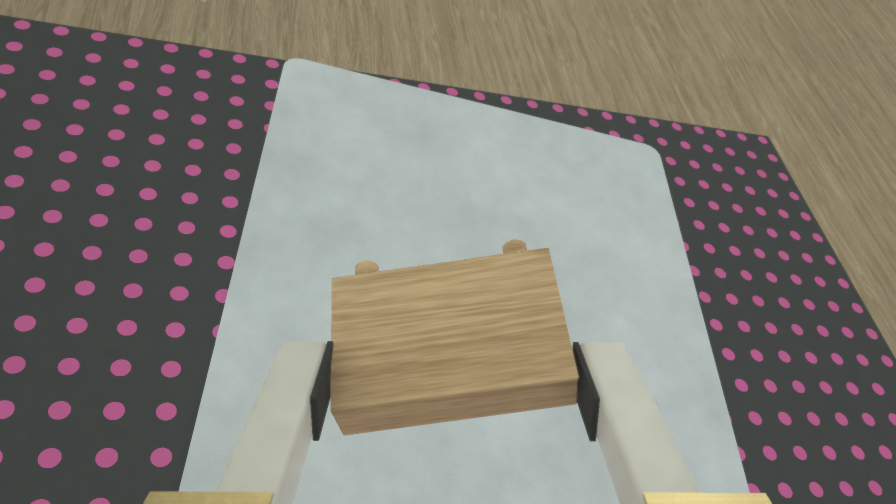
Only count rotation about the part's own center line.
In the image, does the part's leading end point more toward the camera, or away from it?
away

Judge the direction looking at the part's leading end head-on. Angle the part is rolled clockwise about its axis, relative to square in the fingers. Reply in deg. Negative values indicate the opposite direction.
7.0
